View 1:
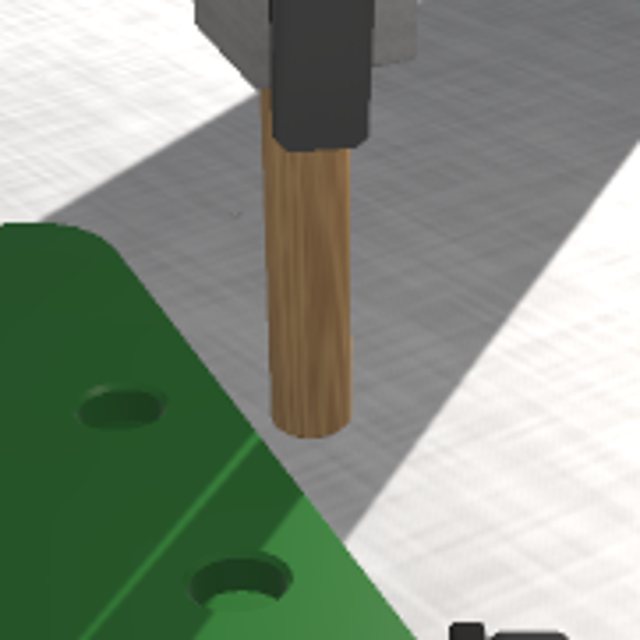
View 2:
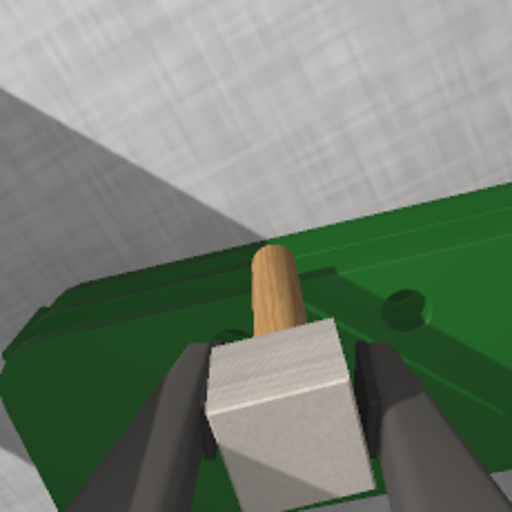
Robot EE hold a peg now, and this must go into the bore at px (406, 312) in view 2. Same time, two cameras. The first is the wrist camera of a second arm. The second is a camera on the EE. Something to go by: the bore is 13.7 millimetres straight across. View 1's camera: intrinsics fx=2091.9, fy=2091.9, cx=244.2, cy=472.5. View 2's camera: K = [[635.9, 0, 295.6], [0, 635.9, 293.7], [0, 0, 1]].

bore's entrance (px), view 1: (237, 579)
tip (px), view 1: (311, 418)
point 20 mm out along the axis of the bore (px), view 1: (231, 457)
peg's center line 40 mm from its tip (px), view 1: (306, 188)
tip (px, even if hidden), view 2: (273, 264)
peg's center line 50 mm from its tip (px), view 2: (283, 351)
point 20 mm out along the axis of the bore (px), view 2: (419, 345)
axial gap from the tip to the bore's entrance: 1.7 mm
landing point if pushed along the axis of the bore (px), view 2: (273, 262)
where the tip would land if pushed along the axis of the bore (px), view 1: (311, 428)

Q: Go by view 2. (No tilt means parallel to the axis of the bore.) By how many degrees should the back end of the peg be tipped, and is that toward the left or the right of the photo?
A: 3.5°, toward the left.

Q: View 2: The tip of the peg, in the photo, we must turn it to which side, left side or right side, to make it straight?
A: right

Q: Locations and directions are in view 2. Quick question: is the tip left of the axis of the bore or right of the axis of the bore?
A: left

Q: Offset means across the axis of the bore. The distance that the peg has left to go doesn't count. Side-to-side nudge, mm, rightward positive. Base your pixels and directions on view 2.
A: 35.4 mm

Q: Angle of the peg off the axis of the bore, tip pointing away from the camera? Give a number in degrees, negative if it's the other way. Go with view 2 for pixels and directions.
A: -0.9

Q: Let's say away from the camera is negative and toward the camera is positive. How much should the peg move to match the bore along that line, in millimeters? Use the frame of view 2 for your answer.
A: -23.7 mm
